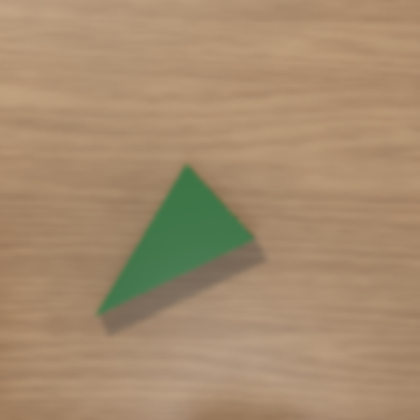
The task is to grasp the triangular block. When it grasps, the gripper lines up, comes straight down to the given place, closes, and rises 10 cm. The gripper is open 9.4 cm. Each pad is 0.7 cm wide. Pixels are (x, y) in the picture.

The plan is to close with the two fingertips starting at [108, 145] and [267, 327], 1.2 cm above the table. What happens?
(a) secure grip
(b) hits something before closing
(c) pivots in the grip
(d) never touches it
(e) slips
a
